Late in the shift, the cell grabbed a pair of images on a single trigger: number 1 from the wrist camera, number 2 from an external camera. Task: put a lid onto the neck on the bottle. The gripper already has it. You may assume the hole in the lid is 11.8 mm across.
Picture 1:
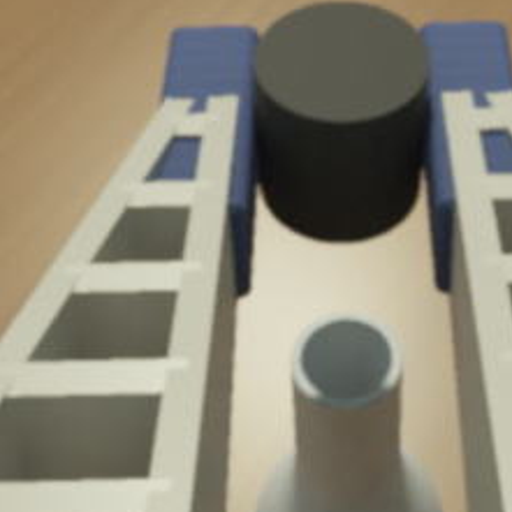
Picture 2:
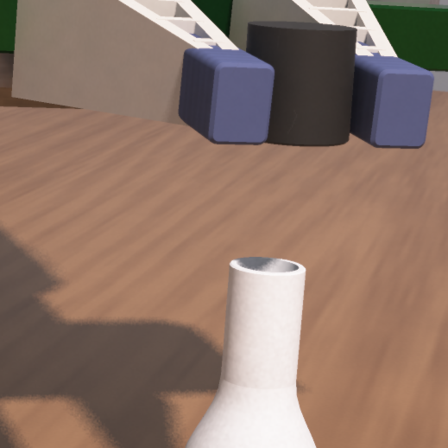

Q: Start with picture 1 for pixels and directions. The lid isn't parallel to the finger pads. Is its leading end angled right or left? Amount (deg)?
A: 1° left
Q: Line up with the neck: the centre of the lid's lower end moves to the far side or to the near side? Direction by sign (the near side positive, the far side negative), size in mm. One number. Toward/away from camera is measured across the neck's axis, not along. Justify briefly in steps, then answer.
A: Picture 1: leading end at [340, 182], neck at [346, 358]
Picture 2: leading end at [294, 138], neck at [267, 265]
Let g be the gap along the axis, d the offset away from picture 1's camera, and s the offset to the right in picture 1
s ≈ -0.3 mm
In picture 1 it looks 15.3 mm out along the axis: 0.57 g + 0.82 d = 15.3
In picture 2 it looks 17.7 mm out along the axis: 0.98 g - 0.2 d - 0.08 s = 17.7
Solving: g = 19.1 mm, d = 5.4 mm
Answer: 5.4
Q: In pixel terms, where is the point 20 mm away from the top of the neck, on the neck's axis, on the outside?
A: [344, 222]
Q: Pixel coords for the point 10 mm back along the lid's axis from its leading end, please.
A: [341, 104]
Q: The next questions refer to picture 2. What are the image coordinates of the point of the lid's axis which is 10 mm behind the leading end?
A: [299, 66]
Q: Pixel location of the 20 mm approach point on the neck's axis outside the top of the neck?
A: [279, 127]
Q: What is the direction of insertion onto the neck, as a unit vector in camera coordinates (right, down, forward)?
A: [-0.07, 0.98, 0.20]
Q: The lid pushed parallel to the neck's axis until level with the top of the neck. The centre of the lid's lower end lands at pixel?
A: [283, 273]
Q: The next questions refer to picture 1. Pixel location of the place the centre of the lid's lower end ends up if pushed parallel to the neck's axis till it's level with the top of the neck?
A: [342, 311]
